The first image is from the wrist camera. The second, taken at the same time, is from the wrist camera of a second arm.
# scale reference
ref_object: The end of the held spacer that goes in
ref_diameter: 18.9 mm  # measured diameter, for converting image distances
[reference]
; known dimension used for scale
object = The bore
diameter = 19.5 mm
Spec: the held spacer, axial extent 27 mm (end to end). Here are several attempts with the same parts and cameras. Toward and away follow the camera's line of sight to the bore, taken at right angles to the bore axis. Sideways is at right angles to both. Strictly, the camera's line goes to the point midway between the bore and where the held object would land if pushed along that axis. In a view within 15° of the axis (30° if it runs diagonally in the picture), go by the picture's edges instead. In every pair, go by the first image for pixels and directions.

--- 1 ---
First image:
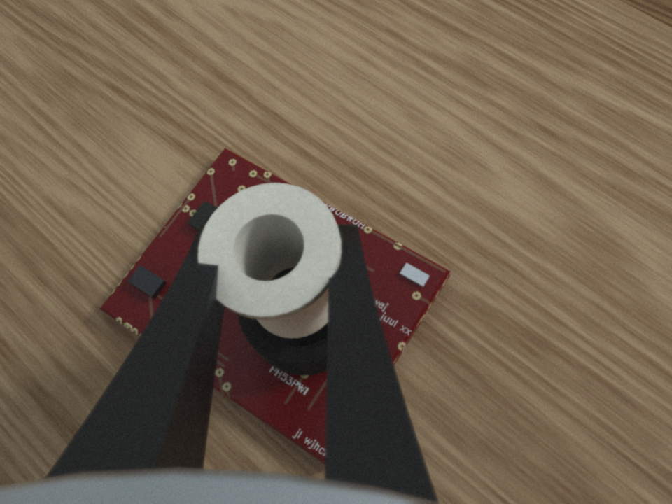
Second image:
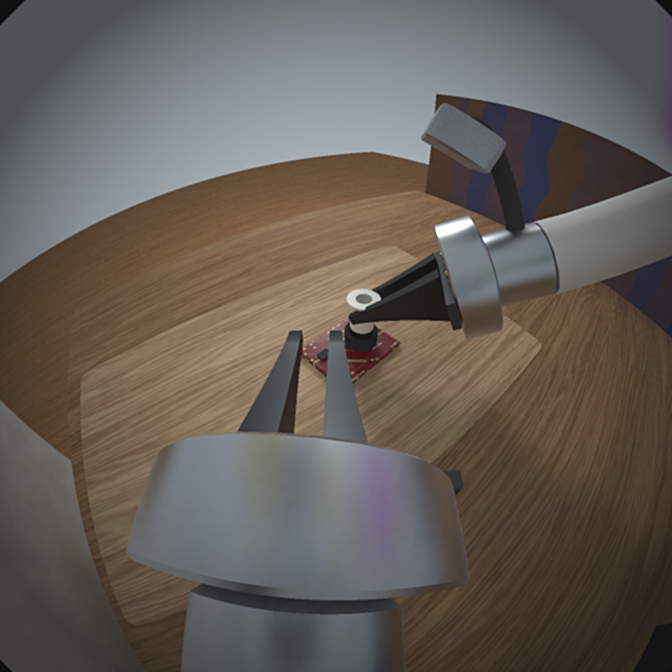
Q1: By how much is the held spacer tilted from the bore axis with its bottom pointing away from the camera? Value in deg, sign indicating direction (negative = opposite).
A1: 0
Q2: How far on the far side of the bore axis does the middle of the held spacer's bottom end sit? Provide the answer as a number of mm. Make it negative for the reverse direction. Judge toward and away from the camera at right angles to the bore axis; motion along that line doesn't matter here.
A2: 0.0

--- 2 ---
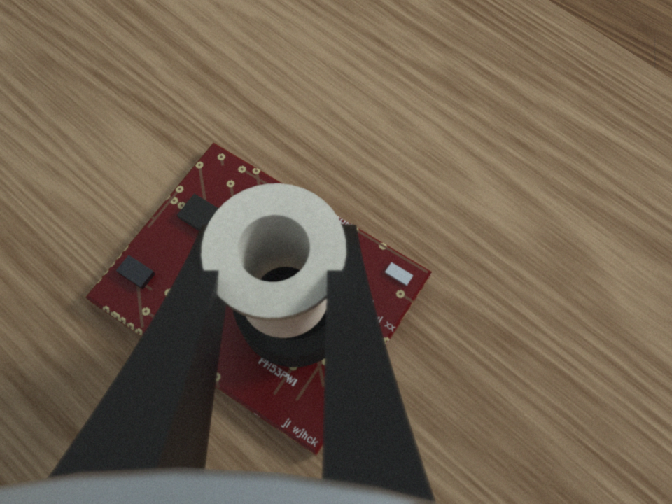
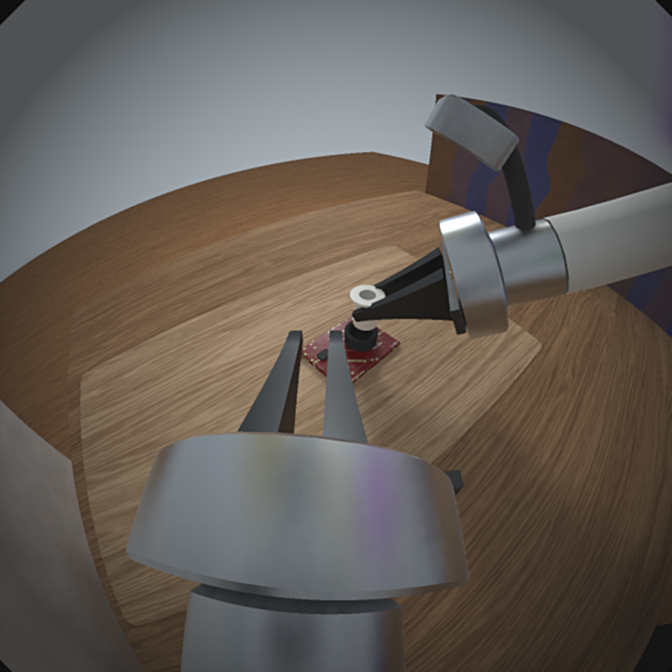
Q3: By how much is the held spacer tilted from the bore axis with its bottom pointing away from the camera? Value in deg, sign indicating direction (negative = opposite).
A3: 0
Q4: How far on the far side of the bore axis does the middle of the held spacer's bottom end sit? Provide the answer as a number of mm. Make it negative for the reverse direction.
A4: -2.3

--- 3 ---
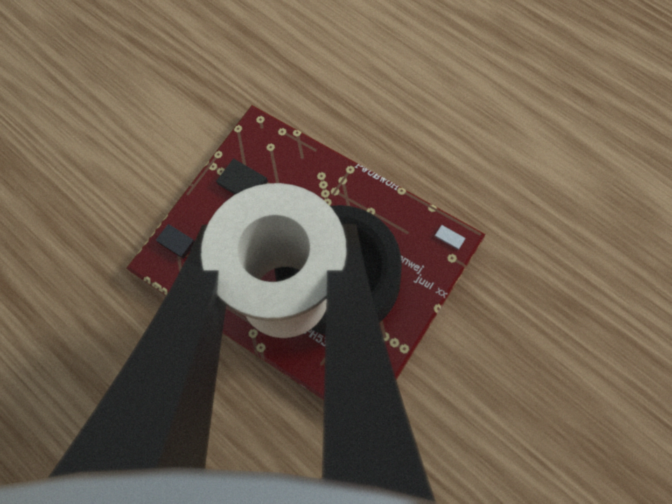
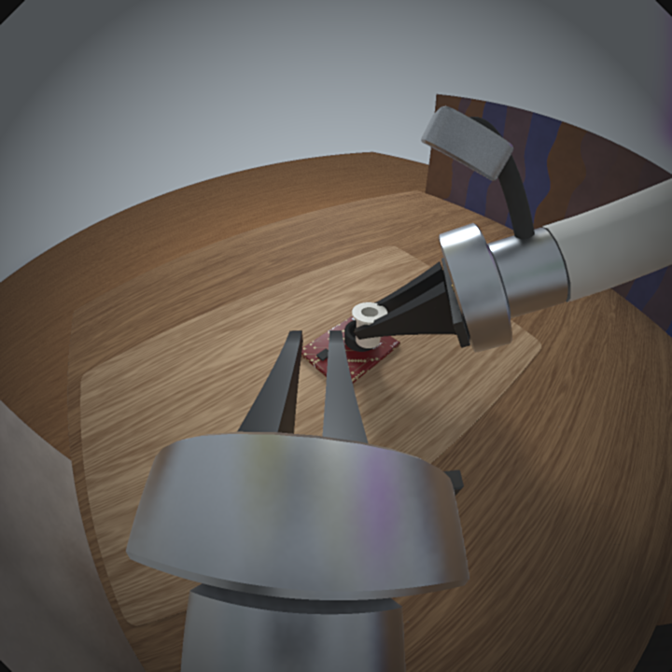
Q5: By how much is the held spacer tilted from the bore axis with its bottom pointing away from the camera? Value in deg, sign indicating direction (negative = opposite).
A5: -1
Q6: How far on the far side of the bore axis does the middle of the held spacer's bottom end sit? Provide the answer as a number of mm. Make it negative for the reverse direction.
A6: -2.8

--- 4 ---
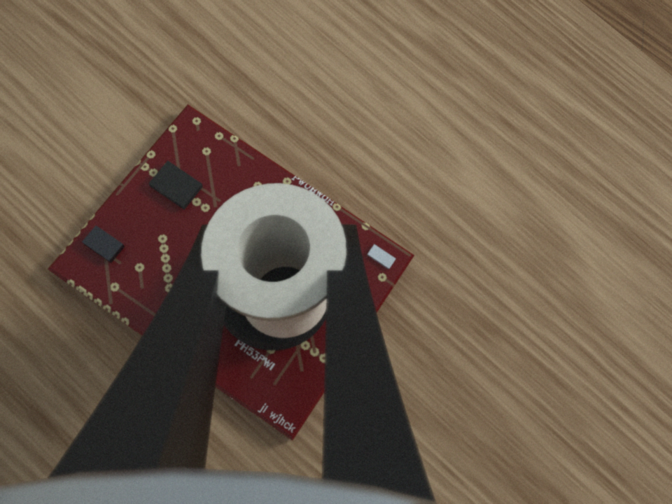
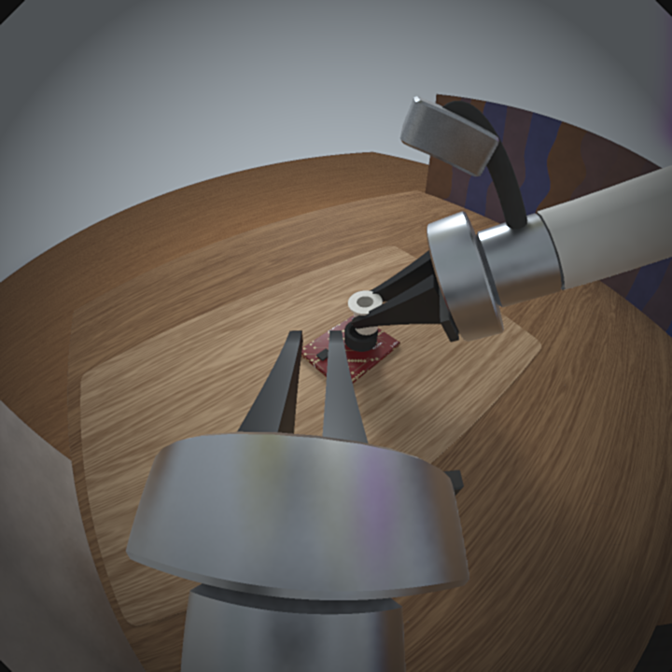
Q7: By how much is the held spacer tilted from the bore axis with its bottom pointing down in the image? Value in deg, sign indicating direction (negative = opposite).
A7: 6
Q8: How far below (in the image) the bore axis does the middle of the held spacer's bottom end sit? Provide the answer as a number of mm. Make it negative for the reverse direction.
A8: 3.8

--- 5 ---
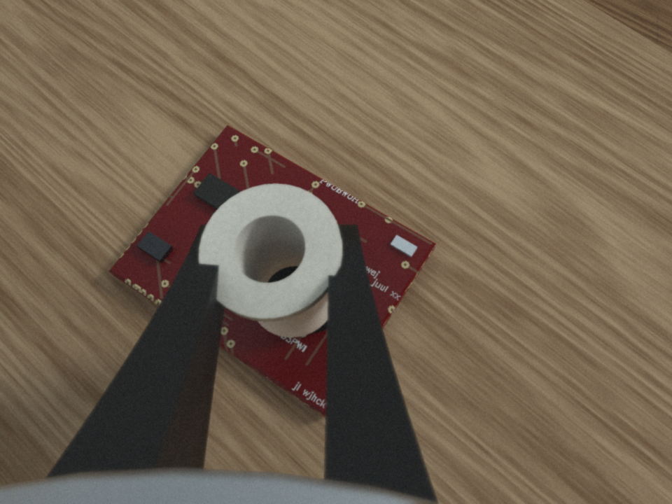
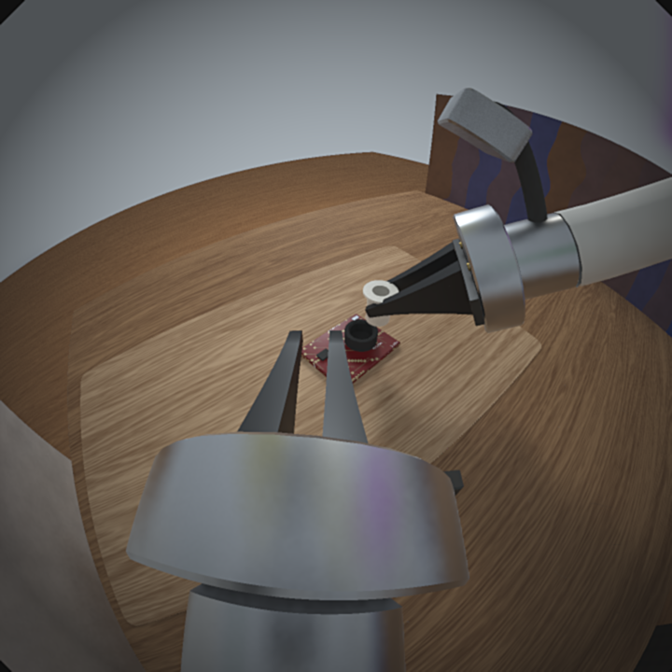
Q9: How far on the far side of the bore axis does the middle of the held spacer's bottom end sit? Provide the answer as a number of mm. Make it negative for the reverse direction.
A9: -11.3

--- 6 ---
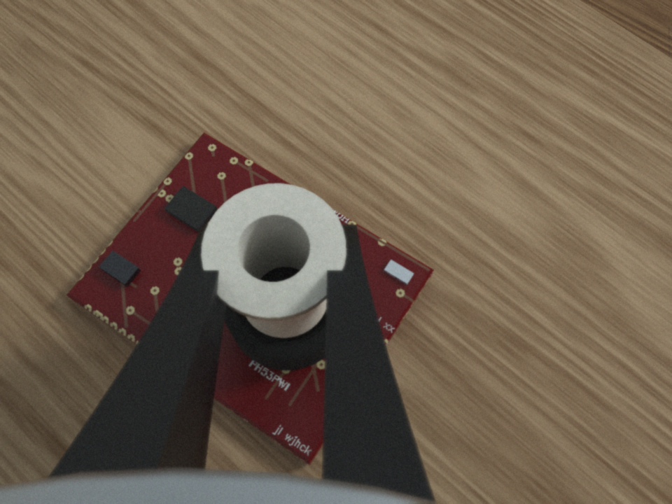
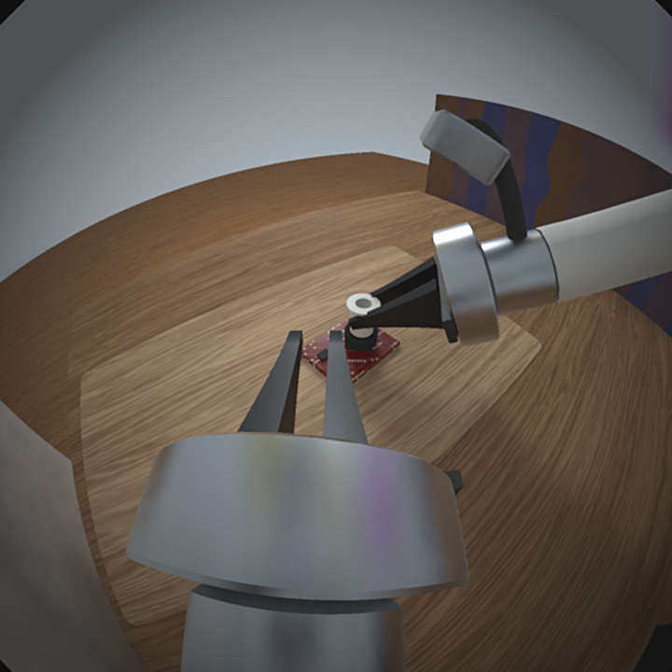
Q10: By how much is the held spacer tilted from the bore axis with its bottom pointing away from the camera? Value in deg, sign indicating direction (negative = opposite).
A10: 0
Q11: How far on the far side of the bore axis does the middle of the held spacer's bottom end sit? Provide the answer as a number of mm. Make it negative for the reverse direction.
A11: 0.0
